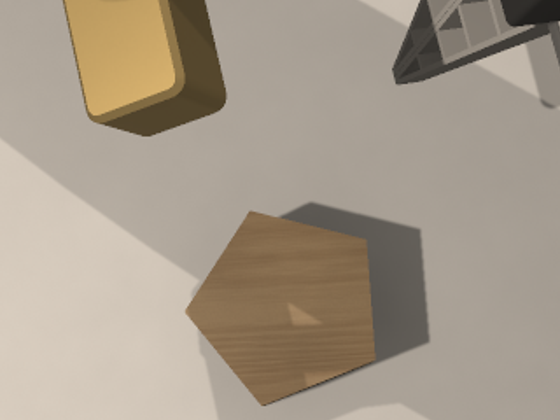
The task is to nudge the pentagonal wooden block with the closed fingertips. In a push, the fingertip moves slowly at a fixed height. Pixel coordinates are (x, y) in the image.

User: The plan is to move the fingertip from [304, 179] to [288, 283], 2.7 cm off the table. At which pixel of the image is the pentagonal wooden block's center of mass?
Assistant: [288, 309]

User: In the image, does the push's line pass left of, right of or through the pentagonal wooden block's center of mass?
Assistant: Through it

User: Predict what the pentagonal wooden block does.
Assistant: It slides along with almost no turn.
